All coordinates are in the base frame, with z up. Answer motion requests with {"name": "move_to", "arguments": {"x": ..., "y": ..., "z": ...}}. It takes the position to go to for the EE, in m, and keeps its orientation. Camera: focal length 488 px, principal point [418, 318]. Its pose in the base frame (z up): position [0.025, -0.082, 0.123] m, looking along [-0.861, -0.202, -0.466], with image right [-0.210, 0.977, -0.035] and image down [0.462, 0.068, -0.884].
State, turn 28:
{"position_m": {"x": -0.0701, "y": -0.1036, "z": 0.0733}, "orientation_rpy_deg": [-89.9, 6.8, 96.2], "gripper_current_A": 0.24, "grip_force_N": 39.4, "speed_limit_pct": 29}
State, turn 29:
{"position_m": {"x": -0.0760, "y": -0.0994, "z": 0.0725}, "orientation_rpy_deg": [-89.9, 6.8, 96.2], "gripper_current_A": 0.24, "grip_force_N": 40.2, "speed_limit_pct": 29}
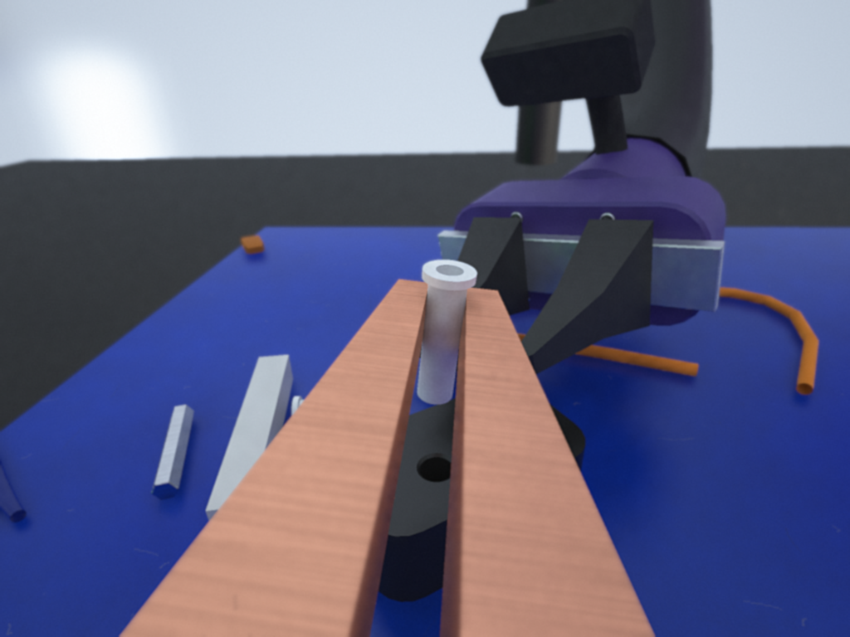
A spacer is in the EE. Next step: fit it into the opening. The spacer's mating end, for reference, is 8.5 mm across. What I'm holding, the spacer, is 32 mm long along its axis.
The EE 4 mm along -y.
{"name": "move_to", "arguments": {"x": -0.0760, "y": -0.1034, "z": 0.0725}}

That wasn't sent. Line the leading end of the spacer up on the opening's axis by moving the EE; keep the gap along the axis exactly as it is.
{"name": "move_to", "arguments": {"x": -0.0787, "y": -0.1000, "z": 0.0725}}
